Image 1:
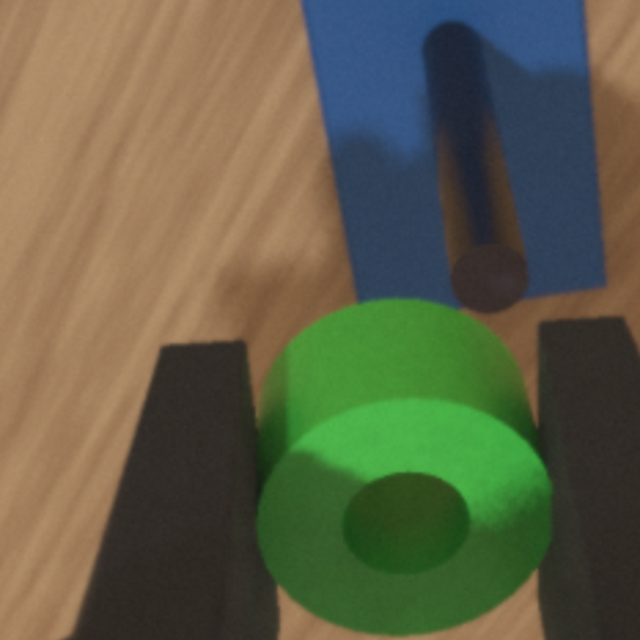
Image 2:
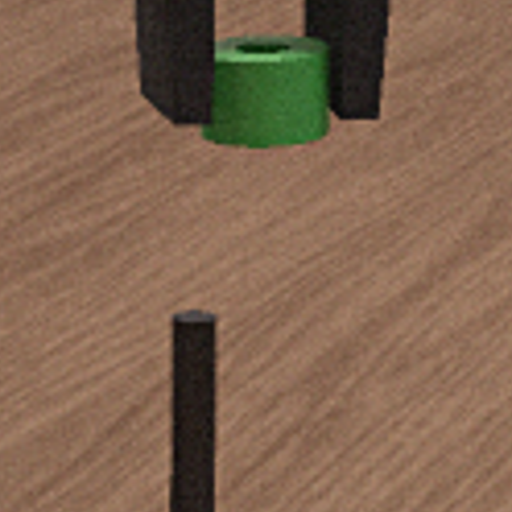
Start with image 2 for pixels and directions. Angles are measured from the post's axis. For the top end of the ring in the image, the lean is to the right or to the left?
left
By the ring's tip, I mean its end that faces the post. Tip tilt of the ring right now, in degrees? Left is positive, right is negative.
-2°
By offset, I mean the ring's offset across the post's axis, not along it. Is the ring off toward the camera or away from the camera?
toward the camera
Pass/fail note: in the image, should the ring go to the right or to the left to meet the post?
To the left
